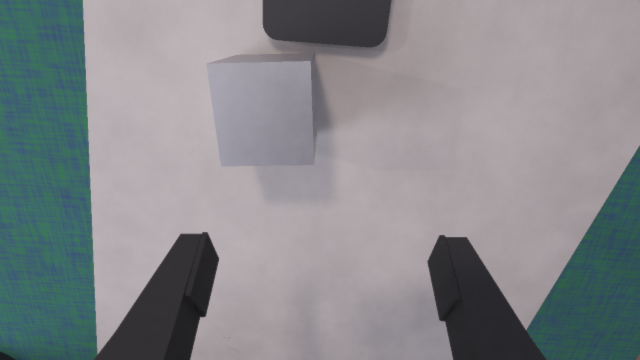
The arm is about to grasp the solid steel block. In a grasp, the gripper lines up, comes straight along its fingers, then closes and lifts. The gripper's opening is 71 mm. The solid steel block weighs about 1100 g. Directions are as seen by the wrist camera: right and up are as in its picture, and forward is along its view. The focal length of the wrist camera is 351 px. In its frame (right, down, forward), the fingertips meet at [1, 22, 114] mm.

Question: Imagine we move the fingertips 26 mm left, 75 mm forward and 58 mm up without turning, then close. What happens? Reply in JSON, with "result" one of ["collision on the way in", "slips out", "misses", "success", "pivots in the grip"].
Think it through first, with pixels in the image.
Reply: Open fingertips: [207, 111] and [338, 112]
Their height above the table: 36 mm
Way in: clear.
The fingers overlap it by 28 mm from their tips.
Width at the pads: 47 mm
Once gripped, the pads press on it head-on.
Weight: about 1100 g
Center of mass: [271, 104]
The pads can hold that.
Answer: {"result": "success"}

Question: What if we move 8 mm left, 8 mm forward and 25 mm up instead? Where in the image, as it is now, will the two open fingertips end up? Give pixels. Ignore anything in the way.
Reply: [198, 170] and [401, 172]

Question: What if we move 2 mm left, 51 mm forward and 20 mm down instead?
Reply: [242, 268] and [393, 270]

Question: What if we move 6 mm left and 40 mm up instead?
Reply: [196, 121] and [414, 123]

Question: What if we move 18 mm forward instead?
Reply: [228, 236] and [416, 238]

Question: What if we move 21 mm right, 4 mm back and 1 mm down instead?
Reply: [276, 251] and [503, 255]

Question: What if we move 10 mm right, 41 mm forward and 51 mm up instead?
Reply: [265, 114] and [425, 115]

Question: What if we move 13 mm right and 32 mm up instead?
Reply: [255, 147] and [473, 149]

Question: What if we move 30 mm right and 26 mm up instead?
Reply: [306, 167] and [525, 169]
